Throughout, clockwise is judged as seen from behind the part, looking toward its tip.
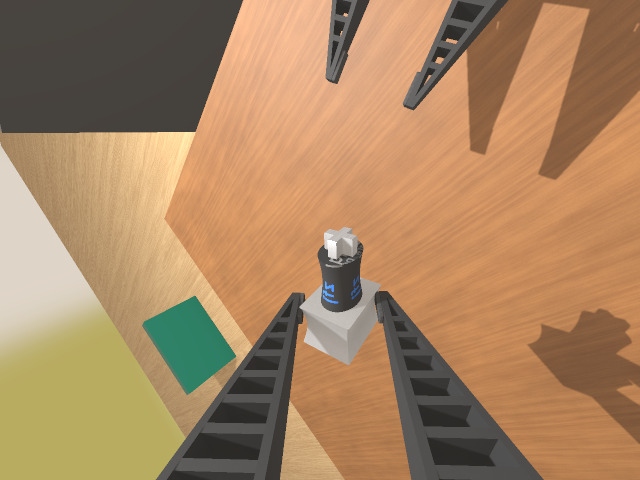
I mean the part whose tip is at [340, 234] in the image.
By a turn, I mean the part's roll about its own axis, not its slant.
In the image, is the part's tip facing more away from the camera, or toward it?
Toward
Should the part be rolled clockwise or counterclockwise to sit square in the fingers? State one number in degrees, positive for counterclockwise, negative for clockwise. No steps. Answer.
-31
